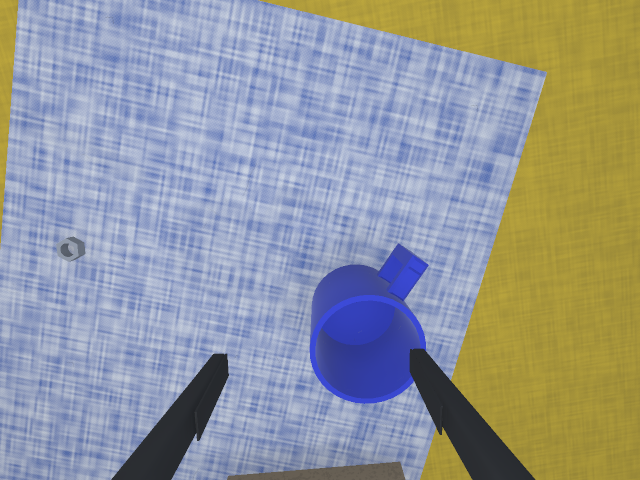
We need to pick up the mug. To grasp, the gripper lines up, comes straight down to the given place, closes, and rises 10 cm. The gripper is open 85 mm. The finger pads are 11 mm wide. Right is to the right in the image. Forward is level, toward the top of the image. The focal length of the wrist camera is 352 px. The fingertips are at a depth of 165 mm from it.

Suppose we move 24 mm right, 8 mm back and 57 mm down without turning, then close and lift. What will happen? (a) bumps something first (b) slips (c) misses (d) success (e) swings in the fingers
d

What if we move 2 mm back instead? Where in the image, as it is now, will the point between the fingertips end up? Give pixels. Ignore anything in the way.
[318, 365]

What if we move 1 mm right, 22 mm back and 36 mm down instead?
[319, 366]

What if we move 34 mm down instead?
[318, 331]
